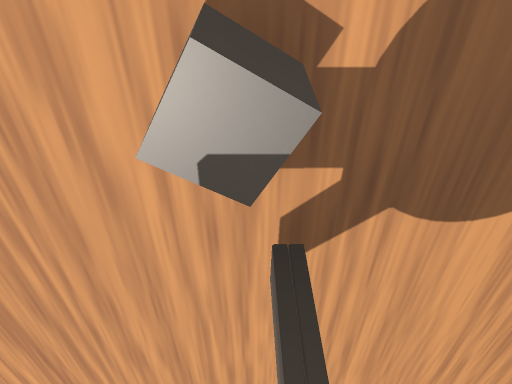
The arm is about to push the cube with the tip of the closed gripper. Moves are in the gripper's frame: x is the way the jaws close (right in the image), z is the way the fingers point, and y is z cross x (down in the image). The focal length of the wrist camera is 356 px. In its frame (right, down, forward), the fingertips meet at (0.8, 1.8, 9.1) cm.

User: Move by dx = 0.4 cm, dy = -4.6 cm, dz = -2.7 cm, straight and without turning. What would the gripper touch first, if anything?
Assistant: Nothing

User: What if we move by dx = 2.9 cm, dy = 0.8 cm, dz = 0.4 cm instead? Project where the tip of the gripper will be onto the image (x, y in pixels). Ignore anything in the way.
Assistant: (383, 267)

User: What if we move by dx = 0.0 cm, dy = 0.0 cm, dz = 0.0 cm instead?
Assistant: (286, 261)
